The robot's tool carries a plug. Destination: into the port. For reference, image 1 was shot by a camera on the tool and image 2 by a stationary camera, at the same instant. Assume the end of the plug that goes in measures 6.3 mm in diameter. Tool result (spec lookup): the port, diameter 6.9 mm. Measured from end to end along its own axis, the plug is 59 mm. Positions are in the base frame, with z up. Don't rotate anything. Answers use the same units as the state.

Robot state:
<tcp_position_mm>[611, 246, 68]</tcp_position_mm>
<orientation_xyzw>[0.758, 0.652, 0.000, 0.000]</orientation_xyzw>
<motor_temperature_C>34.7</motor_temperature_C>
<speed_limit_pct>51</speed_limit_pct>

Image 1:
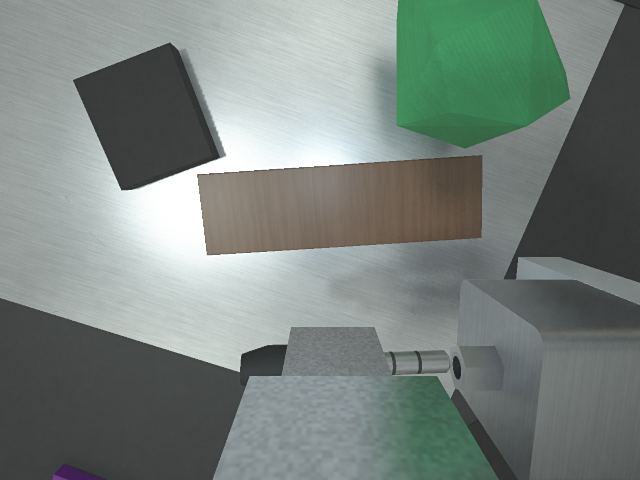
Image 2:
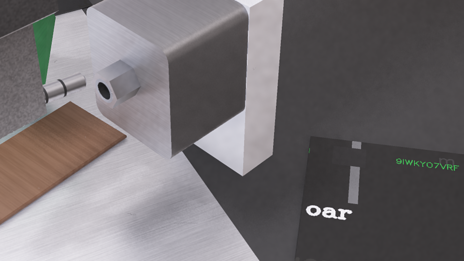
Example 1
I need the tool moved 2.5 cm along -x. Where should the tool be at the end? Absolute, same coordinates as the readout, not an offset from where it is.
[586, 246, 68]
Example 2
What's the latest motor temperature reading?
34.7 C
